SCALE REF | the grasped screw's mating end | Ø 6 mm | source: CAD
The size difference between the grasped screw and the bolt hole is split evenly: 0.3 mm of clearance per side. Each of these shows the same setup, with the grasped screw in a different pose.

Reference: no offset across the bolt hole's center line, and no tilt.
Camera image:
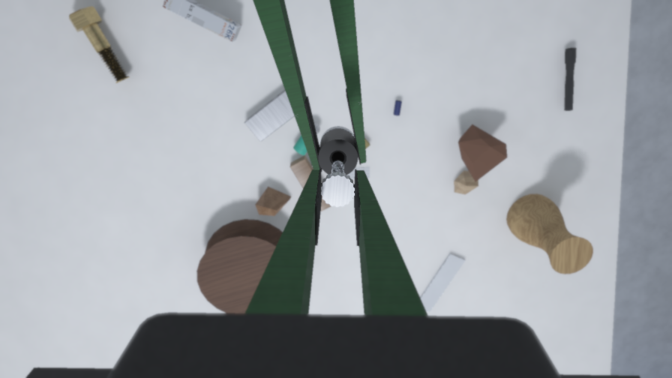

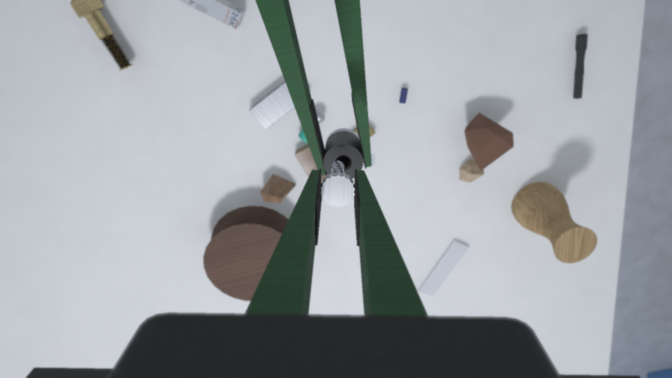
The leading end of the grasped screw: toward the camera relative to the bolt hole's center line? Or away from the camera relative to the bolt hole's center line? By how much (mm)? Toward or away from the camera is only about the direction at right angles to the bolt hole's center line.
toward, 2.5 mm
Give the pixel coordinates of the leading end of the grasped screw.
[338, 166]
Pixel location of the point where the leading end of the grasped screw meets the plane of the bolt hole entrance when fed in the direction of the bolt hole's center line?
[338, 158]

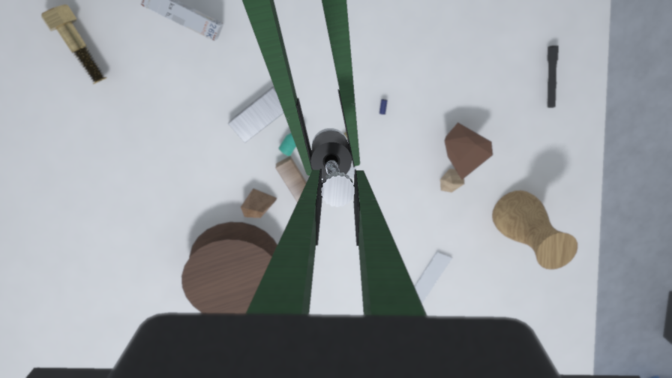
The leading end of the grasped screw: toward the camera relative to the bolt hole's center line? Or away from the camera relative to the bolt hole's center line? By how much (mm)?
away, 0.2 mm
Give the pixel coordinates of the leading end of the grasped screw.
[331, 165]
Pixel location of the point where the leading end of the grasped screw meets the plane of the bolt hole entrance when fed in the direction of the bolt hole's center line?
[331, 161]

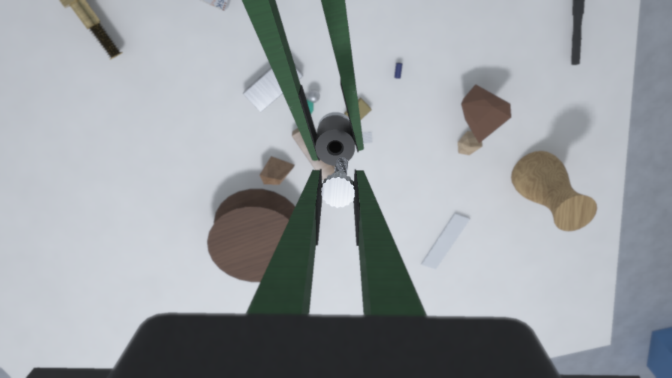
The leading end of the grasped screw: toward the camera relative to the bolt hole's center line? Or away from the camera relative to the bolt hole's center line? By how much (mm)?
away, 1.5 mm
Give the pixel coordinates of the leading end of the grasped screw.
[342, 162]
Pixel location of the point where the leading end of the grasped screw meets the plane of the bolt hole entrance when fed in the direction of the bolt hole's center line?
[342, 150]

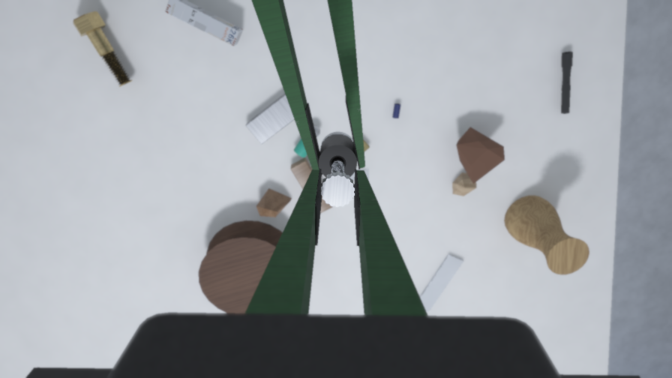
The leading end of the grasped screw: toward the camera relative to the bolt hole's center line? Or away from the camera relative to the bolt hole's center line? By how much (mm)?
toward, 4.7 mm
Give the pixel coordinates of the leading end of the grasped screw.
[338, 166]
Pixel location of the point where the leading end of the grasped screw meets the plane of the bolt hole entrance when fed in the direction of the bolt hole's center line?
[338, 154]

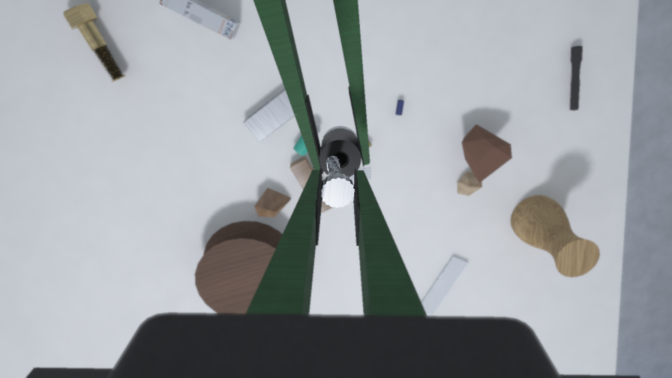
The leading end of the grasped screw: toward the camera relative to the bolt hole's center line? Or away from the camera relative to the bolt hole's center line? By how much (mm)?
away, 0.2 mm
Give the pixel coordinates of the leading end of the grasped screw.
[332, 161]
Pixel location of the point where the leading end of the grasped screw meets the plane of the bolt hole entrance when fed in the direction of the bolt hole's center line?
[332, 160]

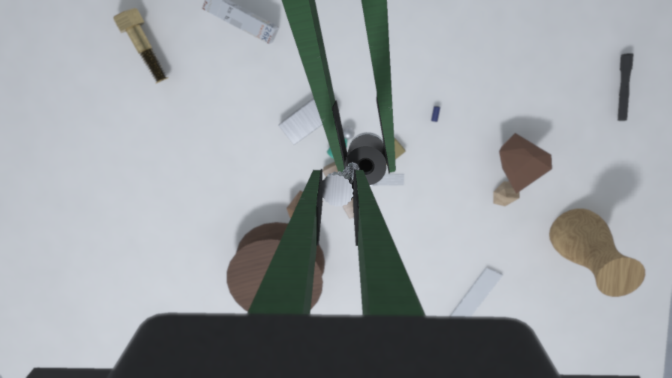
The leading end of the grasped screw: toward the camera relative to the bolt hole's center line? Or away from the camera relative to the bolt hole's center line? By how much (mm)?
away, 1.6 mm
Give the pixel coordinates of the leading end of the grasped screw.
[353, 168]
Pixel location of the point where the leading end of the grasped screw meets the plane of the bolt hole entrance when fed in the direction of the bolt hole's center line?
[353, 167]

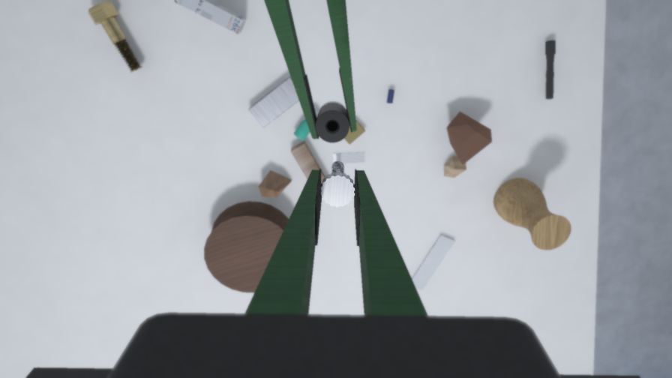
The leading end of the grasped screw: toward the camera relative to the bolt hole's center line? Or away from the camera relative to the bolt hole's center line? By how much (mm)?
away, 4.4 mm
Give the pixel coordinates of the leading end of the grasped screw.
[338, 166]
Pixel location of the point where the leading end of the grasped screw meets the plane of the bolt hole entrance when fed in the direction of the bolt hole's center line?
[338, 134]
